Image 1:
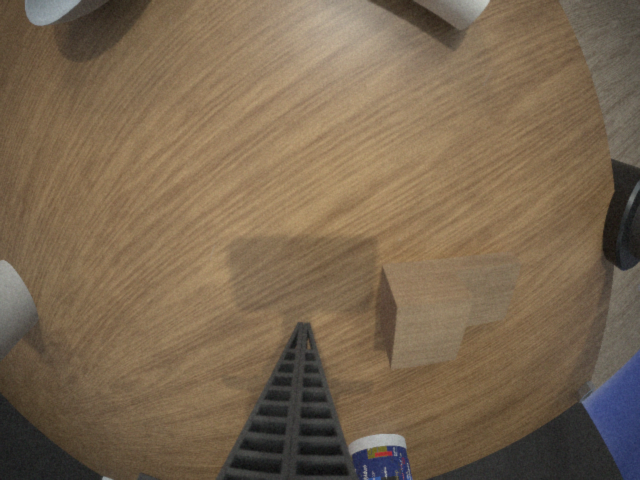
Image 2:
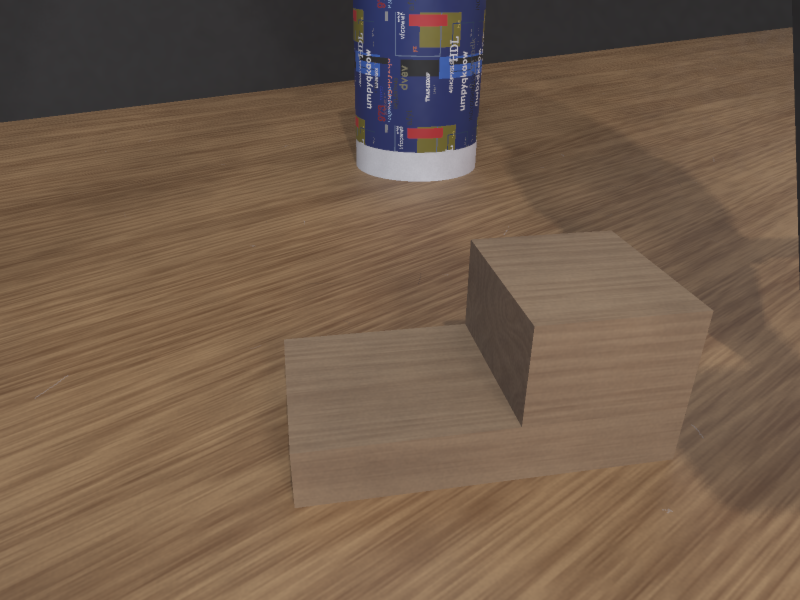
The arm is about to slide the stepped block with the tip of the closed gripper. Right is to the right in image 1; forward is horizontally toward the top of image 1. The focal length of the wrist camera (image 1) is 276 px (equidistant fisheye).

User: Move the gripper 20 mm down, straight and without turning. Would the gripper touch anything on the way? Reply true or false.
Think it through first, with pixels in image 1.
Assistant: Path of the gripper's tip: (304, 325) to (306, 302)
Height above the table: 27 mm to 6 mm
Nothing is in the way.
Answer: false
